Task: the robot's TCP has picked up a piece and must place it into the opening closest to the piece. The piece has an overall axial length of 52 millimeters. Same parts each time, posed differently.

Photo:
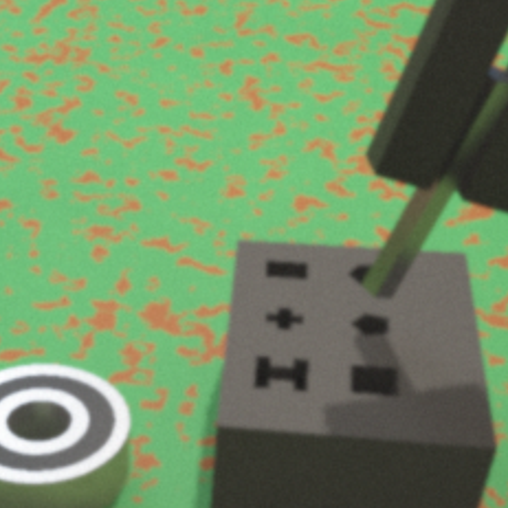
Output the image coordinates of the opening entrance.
(371, 324)

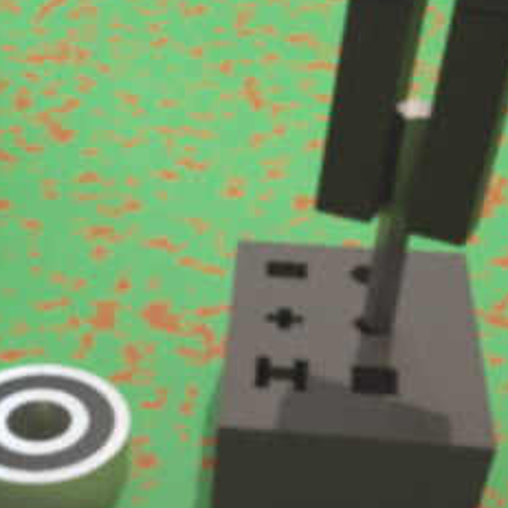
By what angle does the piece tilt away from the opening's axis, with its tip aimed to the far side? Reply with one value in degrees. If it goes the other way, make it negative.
4
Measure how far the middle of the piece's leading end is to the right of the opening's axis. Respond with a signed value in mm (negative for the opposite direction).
1.6
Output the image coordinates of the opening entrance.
(371, 324)
